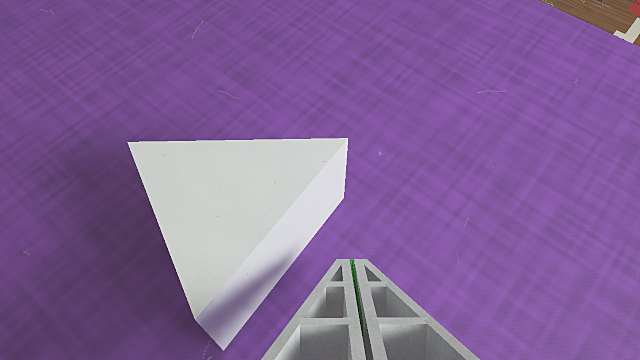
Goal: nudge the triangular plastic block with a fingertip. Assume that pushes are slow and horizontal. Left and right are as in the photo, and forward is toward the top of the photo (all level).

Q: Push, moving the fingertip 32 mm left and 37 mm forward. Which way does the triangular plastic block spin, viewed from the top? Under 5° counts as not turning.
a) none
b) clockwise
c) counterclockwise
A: c

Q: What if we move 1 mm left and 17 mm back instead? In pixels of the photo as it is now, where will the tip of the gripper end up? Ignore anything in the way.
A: [351, 318]

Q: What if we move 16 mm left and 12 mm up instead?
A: [306, 256]

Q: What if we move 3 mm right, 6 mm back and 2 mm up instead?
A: [361, 283]
